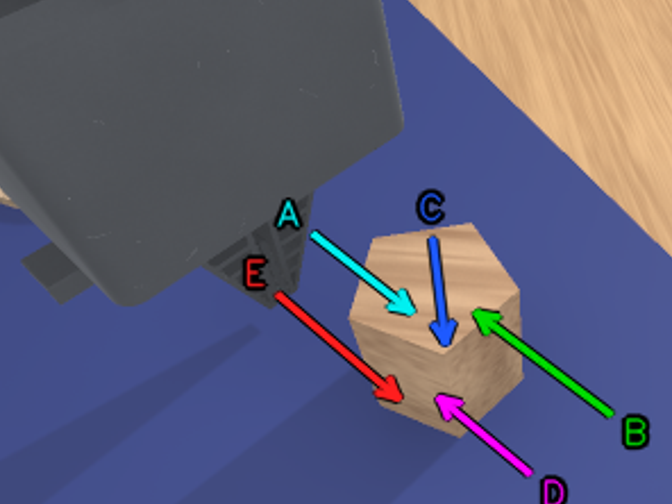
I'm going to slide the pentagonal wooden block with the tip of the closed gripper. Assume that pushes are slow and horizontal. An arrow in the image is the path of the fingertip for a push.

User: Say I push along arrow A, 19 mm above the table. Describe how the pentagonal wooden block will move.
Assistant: It slides along with almost no turn.

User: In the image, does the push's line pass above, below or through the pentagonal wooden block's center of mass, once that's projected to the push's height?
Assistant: Through it

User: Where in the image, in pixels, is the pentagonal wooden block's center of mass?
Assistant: (441, 331)

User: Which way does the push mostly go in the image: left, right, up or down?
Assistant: right
